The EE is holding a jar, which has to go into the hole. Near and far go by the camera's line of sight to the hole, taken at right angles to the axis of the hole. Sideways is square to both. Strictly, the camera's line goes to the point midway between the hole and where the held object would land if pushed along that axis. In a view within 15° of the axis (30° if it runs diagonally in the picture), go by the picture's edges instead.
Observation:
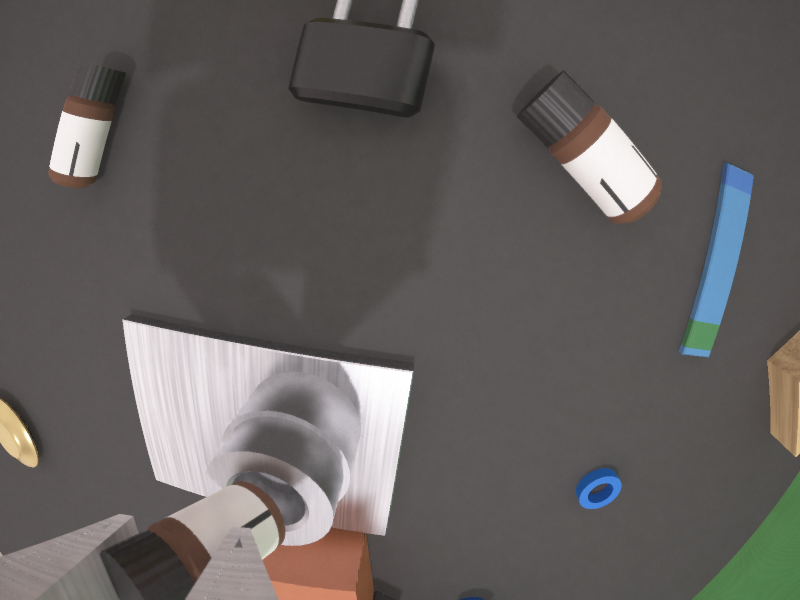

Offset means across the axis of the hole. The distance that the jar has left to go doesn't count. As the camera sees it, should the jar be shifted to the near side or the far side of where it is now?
the far side
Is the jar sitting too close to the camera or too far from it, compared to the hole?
Too close
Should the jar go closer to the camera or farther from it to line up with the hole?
Farther
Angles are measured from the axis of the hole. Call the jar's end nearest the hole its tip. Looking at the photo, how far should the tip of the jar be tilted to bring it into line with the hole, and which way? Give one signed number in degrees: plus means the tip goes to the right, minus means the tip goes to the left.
-24°
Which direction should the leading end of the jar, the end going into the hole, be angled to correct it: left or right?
left
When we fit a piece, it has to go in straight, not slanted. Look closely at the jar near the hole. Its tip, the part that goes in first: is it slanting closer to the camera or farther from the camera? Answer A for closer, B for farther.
B
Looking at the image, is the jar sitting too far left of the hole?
Yes
